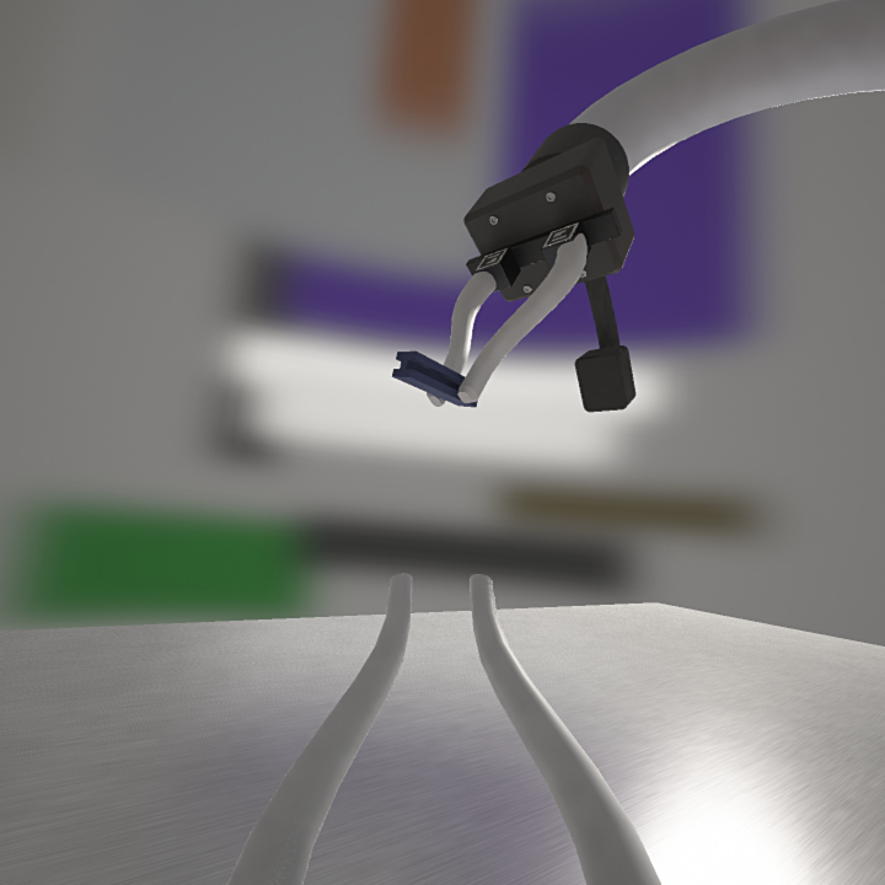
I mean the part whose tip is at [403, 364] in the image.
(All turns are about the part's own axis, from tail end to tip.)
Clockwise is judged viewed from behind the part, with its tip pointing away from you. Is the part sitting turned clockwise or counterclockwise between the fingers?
counterclockwise
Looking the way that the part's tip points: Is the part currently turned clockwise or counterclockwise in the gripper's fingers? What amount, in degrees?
counterclockwise, 9°
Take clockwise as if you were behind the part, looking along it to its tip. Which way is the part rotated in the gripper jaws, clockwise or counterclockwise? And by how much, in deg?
counterclockwise, 9°
